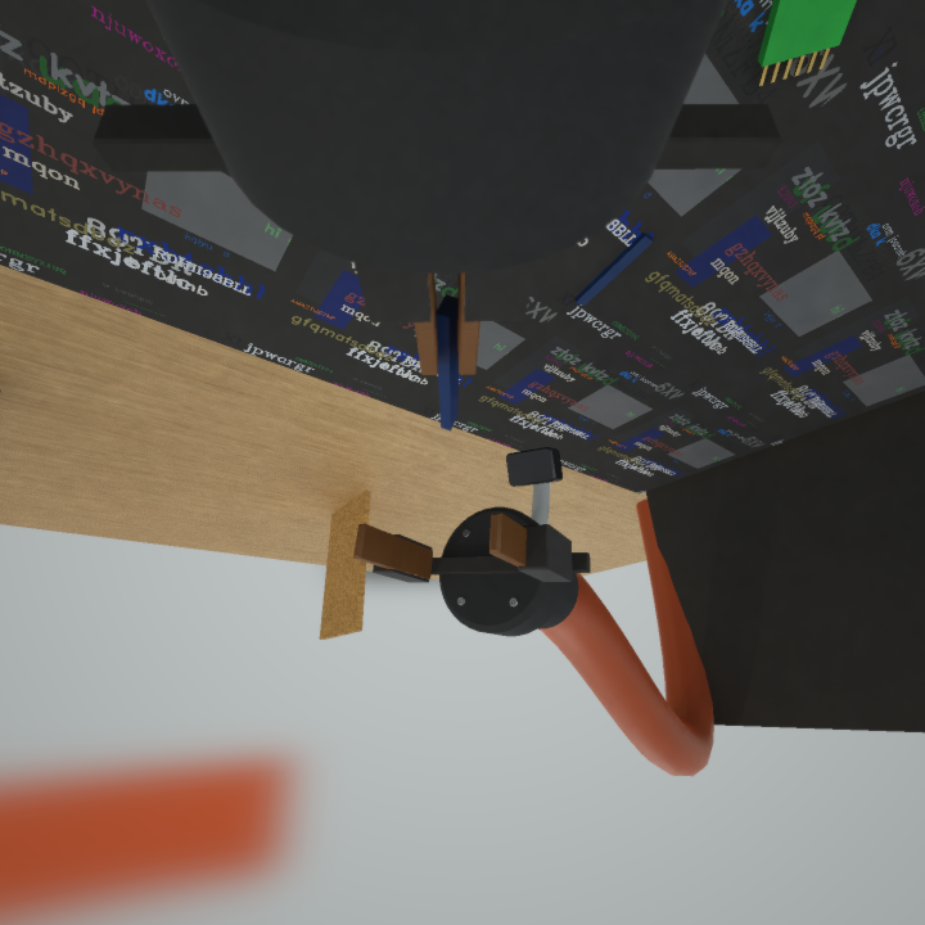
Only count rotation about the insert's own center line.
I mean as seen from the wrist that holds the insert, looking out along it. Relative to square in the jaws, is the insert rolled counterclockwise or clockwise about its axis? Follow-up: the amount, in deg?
23° clockwise
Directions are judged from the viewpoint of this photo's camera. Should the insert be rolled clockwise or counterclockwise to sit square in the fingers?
counterclockwise
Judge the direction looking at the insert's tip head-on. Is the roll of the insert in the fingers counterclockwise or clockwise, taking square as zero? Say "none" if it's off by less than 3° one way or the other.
counterclockwise
